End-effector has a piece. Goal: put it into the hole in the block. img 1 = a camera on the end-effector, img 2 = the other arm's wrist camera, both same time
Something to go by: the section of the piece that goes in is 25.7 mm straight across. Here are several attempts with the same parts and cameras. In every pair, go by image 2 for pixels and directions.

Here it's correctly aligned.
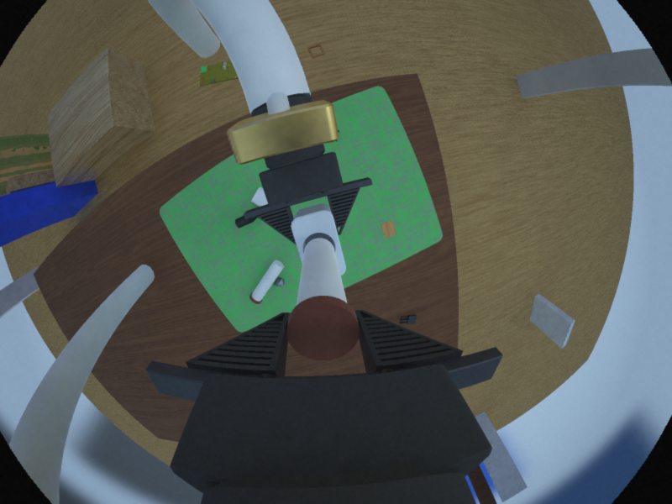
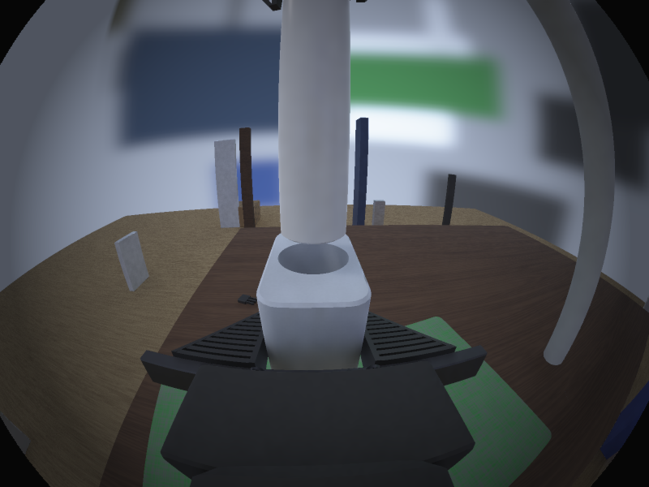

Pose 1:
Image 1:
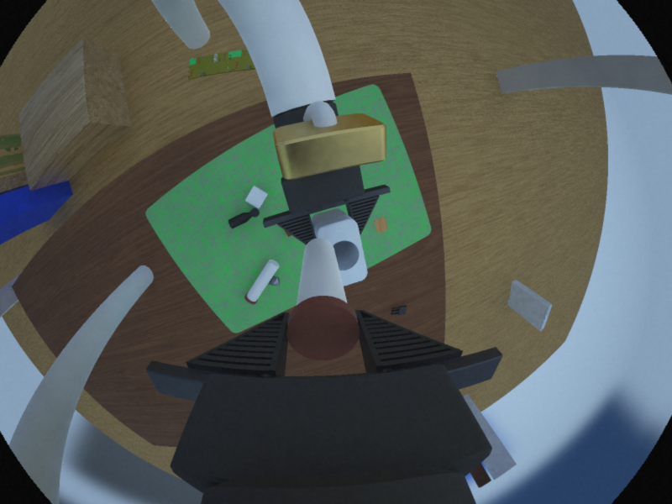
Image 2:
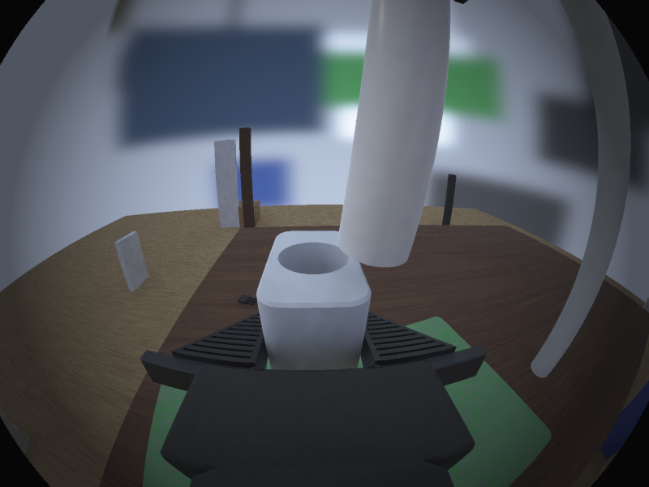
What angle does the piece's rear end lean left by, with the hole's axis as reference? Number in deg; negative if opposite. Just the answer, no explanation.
-6.4
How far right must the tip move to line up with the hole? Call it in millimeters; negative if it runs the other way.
-22.5
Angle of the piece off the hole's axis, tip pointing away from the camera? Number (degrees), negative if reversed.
3.2
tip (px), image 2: (372, 249)
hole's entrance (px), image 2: (313, 256)
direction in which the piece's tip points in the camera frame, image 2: [-0.12, 0.89, 0.44]

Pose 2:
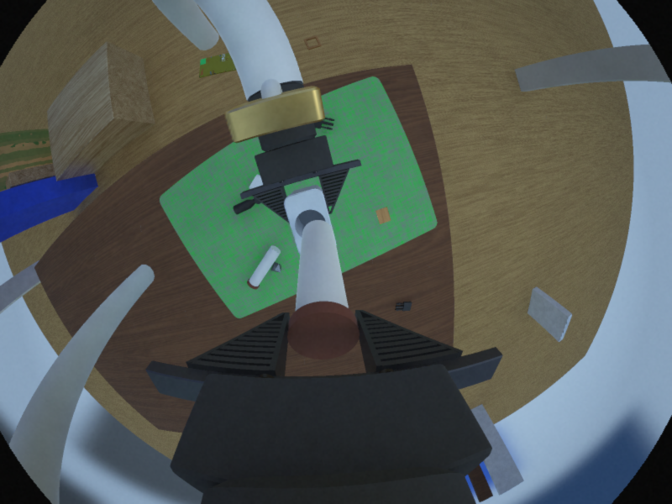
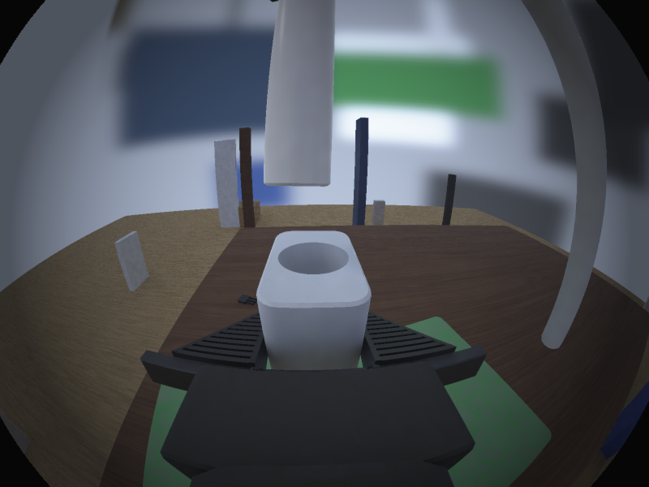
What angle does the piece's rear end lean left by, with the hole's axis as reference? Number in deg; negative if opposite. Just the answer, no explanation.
-1.7
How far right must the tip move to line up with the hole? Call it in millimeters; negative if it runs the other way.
6.3
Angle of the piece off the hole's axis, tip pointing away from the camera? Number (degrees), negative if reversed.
-7.6
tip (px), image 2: (296, 185)
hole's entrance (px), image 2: (313, 256)
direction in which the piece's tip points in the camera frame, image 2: [-0.03, 0.97, 0.26]
